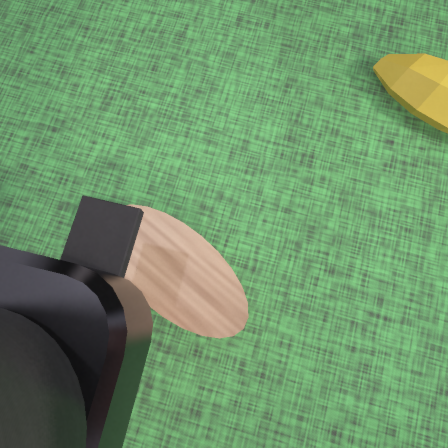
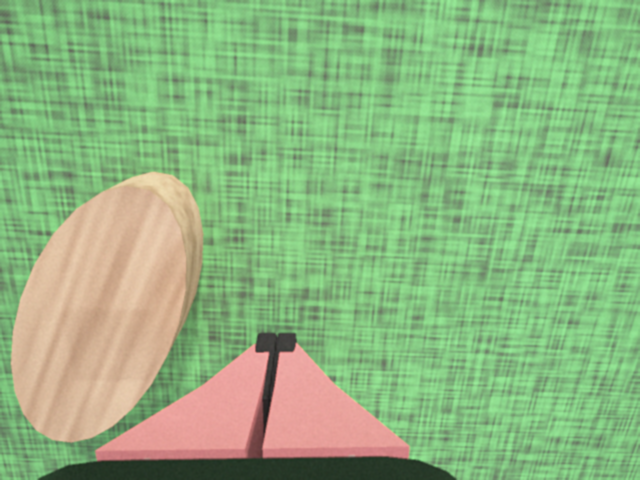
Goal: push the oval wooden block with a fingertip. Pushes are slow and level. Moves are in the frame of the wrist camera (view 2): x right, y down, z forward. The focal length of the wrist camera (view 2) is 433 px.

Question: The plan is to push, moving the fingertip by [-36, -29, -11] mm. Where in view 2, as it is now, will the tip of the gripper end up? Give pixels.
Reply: [149, 268]

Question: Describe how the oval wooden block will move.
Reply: It slides, and turns counterclockwise by about 35° (seen from above).

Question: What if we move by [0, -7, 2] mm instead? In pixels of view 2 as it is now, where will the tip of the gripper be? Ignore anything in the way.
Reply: [278, 334]

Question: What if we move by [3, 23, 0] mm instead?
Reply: [287, 430]
